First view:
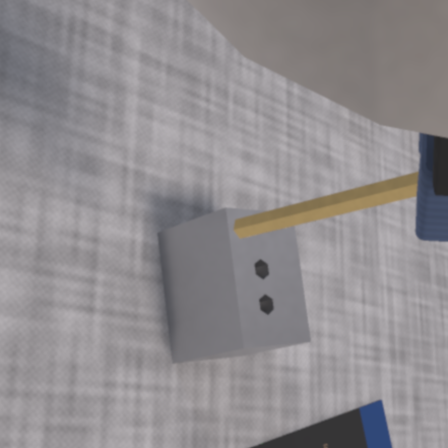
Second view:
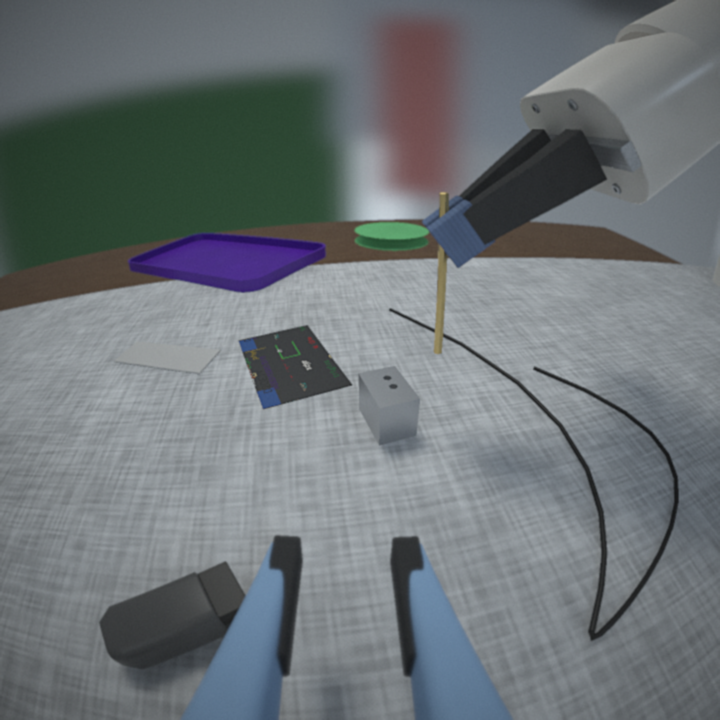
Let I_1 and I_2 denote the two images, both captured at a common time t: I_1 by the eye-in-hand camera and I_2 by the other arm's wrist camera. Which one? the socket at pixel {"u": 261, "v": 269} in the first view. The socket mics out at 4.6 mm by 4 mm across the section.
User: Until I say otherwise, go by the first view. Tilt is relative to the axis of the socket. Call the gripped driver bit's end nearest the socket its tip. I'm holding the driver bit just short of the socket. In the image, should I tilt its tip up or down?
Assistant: Down
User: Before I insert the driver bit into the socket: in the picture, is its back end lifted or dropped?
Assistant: Dropped
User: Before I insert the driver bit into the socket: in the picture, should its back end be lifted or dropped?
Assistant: Lifted
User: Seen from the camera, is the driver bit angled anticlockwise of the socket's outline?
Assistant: No
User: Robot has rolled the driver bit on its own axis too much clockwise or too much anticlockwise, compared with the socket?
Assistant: clockwise
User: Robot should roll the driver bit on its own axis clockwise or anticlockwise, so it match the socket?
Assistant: anticlockwise
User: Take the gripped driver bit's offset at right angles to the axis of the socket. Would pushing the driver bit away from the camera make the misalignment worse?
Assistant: No
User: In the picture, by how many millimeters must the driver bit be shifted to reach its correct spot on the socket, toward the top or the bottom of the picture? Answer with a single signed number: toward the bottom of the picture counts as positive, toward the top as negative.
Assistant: +9.0 mm
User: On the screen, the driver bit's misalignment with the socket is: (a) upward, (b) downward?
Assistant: (a) upward
